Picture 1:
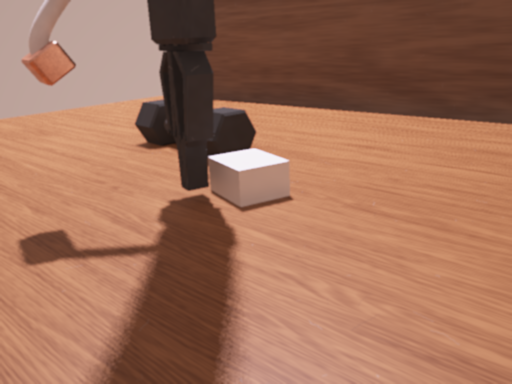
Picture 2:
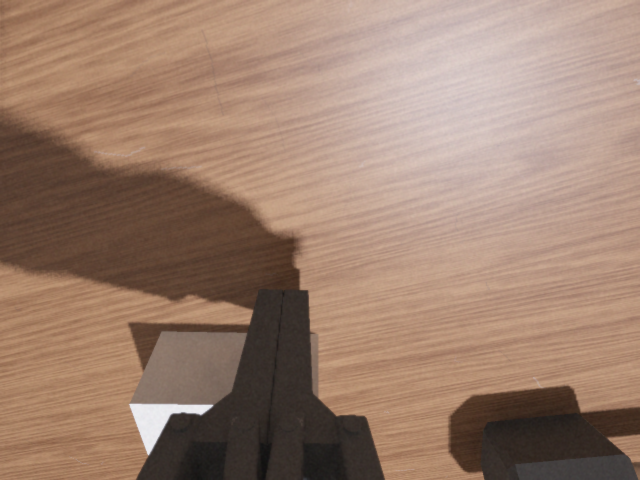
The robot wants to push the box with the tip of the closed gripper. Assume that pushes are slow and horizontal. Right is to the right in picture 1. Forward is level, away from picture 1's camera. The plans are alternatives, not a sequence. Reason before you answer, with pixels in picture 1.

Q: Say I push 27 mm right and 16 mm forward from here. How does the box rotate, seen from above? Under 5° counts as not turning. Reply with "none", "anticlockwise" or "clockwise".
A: Center of mass: (248, 175)
Path: (195, 186) to (224, 180)
Looking along the push, its line passes 19 mm left of the center of mass.
Pushing on the left turns it clockwise.
Answer: clockwise

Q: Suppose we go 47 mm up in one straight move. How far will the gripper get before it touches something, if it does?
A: Path of the gripper's tip: (195, 186) to (190, 137)
Height above the table: 10 mm to 58 mm
Nothing is in the way.
Answer: All the way

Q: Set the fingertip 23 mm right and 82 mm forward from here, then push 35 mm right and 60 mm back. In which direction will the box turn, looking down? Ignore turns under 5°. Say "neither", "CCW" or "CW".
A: Center of mass: (248, 175)
Path: (224, 164) to (255, 178)
Looking along the push, its line passes 13 mm left of the center of mass.
Pushing on the left turns it clockwise.
Answer: CW

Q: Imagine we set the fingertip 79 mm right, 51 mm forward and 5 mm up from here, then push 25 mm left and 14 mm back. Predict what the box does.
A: Center of mass: (248, 175)
Path: (276, 164) to (252, 169)
Looking along the push, its line passes 24 mm right of the center of mass.
Pushing on the right turns it counterclockwise.
Answer: It slides, and turns counterclockwise by about 15° (seen from above).

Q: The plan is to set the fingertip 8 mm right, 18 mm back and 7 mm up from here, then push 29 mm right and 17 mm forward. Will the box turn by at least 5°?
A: Center of mass: (248, 175)
Path: (200, 184) to (233, 178)
Looking along the push, its line passes 1 mm right of the center of mass.
That leaves almost no lever to turn it.
Answer: No.

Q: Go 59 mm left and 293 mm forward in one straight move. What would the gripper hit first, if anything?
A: Path of the gripper's tip: (195, 186) to (179, 131)
Height above the table: 10 mm to 10 mm
After 140 mm, a finger hits the dumbbell at (191, 136).
Answer: The dumbbell
